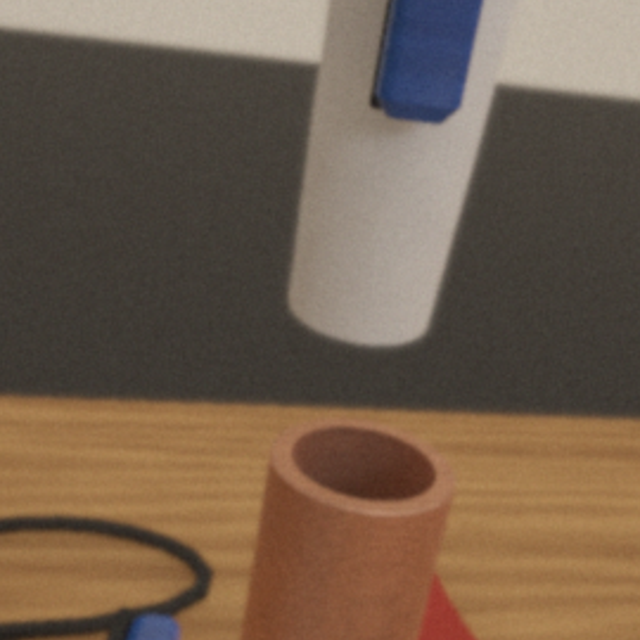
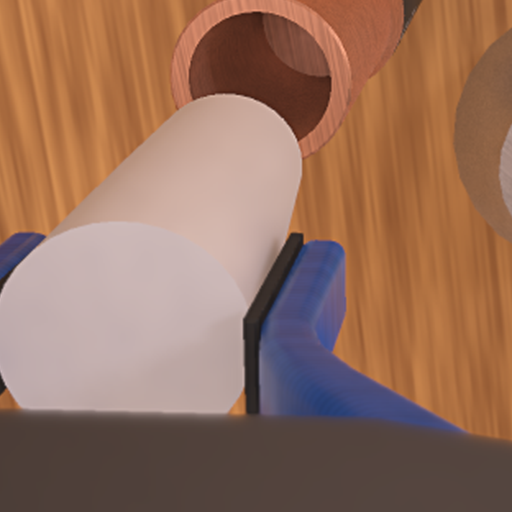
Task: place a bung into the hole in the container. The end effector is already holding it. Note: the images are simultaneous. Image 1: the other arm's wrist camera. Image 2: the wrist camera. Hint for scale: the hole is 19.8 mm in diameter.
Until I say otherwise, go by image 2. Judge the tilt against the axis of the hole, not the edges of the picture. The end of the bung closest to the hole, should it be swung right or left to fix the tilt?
It should be swung right.
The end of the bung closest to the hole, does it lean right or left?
It leans left.
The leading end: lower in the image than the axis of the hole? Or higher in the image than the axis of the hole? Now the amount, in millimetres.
Lower, 4.9 mm
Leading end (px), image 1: (358, 310)
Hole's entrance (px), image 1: (363, 462)
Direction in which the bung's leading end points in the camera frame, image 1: [-0.16, 0.83, 0.53]
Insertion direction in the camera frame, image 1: [-0.15, 0.87, 0.46]
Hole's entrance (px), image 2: (260, 82)
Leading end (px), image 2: (228, 164)
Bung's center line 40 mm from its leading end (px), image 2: (143, 309)
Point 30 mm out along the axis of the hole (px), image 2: (199, 144)
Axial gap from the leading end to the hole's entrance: 22.2 mm
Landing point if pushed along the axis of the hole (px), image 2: (268, 116)
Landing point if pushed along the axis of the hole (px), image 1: (329, 463)
